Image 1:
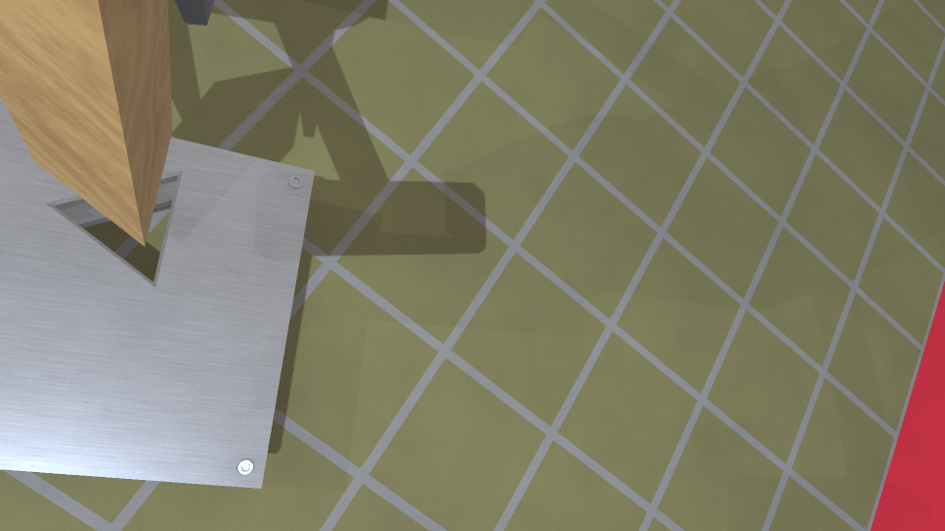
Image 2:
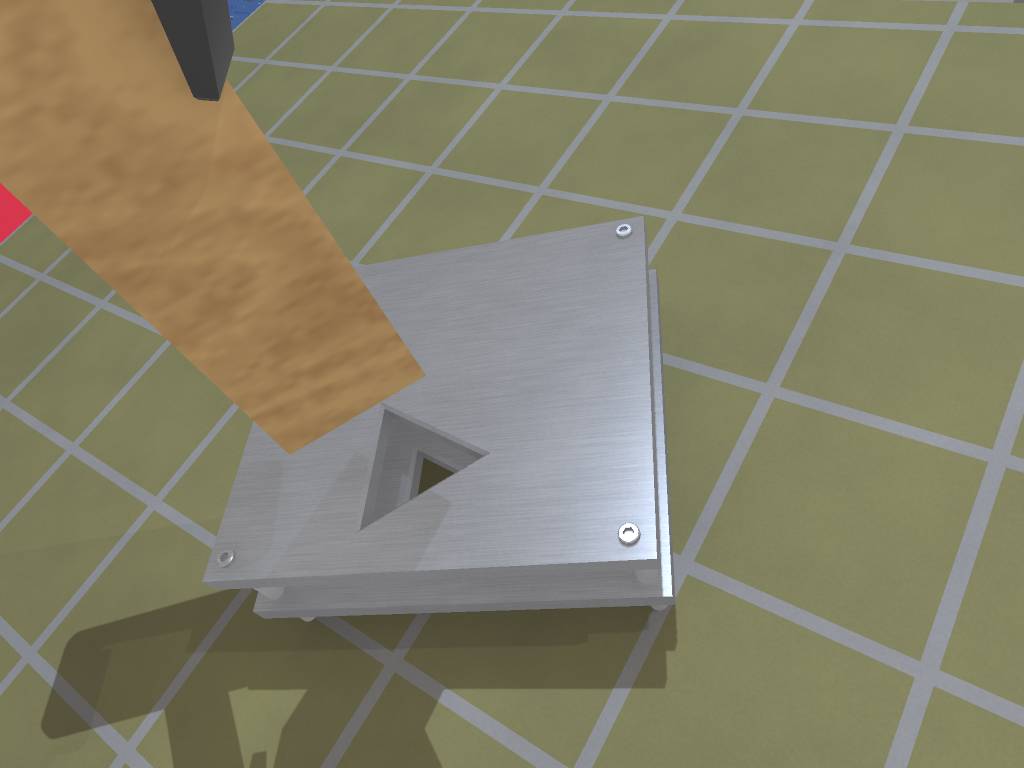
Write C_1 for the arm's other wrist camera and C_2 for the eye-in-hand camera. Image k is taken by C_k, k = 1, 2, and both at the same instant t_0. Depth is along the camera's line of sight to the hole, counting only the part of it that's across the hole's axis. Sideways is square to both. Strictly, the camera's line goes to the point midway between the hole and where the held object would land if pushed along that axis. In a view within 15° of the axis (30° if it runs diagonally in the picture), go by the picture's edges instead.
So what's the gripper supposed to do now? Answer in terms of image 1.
It's lined up and straight, so slide it straight in.
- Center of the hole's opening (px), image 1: [129, 219]
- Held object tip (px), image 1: [119, 178]
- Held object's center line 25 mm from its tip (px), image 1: [109, 138]
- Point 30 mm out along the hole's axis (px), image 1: [122, 184]
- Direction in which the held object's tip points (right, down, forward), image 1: [-0.38, 0.24, 0.89]
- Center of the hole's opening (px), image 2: [407, 460]
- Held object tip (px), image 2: [346, 385]
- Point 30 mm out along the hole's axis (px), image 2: [351, 394]
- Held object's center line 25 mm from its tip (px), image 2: [284, 311]
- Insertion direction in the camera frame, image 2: [0.30, 0.57, 0.76]
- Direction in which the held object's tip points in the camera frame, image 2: [0.29, 0.57, 0.77]
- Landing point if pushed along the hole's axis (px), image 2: [409, 460]
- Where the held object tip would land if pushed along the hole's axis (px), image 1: [127, 218]
